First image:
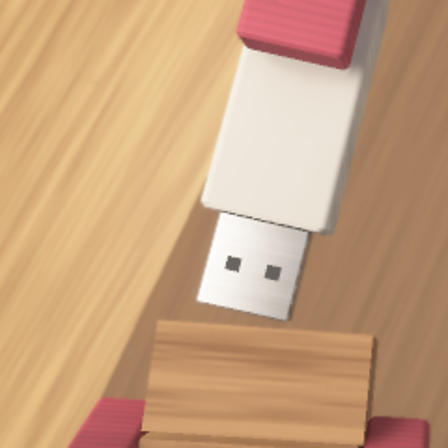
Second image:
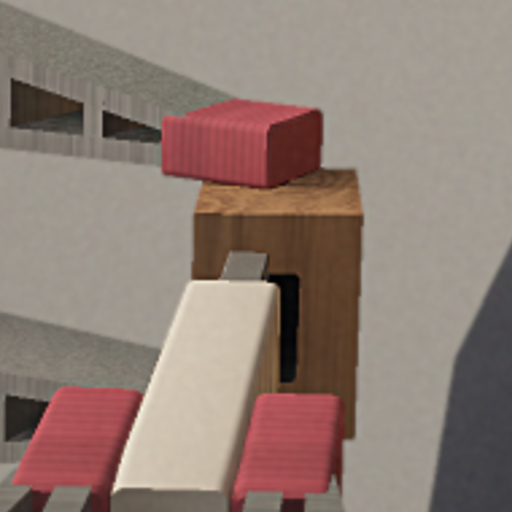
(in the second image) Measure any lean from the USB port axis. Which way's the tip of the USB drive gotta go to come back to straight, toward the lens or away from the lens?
Away
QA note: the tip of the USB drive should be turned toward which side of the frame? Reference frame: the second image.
Left
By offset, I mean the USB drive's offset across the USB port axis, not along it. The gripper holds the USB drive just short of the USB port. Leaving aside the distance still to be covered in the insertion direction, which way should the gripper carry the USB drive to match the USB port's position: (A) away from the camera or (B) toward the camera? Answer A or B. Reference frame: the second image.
A
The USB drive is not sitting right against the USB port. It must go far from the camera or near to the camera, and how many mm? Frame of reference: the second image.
Far from the camera, by 3.7 mm.
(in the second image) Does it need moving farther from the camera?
Yes.
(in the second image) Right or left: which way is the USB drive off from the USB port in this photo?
It's off to the left.
